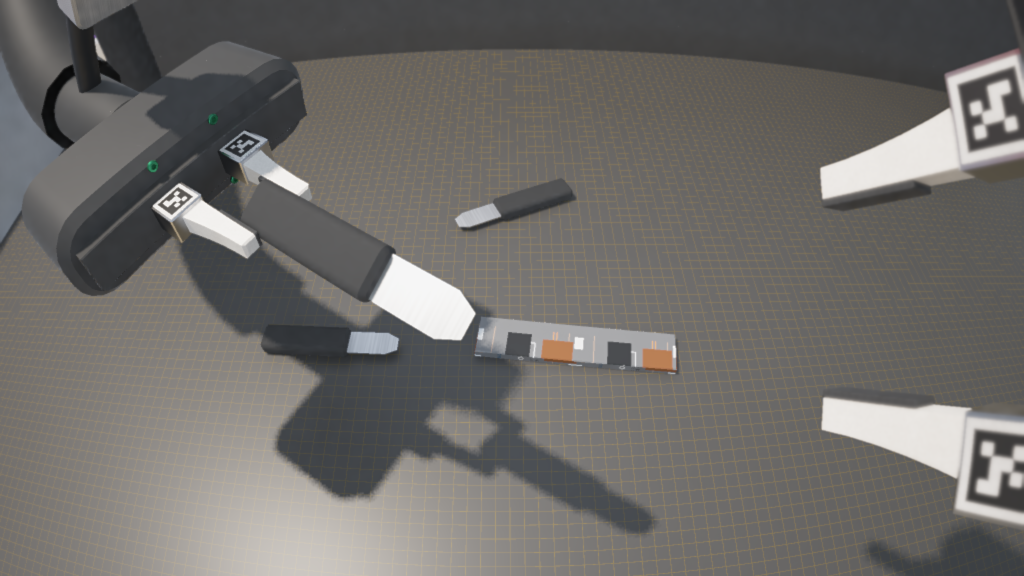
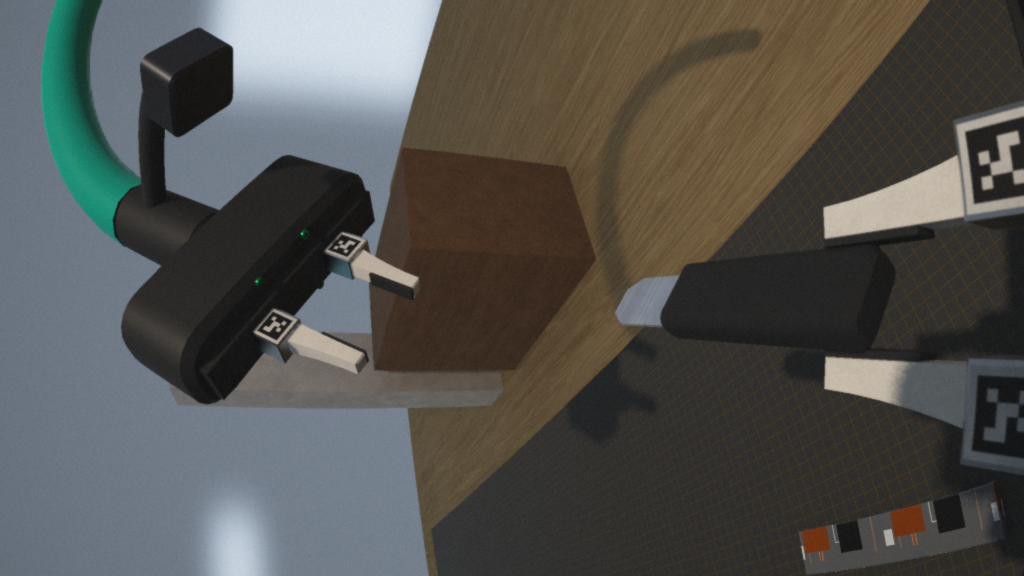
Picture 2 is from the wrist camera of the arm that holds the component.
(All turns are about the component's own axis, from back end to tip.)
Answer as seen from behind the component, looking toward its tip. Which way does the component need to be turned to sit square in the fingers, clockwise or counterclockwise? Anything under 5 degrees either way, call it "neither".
Counterclockwise
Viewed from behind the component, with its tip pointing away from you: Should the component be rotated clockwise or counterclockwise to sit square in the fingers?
Counterclockwise
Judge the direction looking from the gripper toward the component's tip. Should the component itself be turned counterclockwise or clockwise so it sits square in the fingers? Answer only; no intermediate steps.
Counterclockwise
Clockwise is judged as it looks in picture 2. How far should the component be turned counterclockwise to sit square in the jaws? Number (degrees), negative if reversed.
30.7
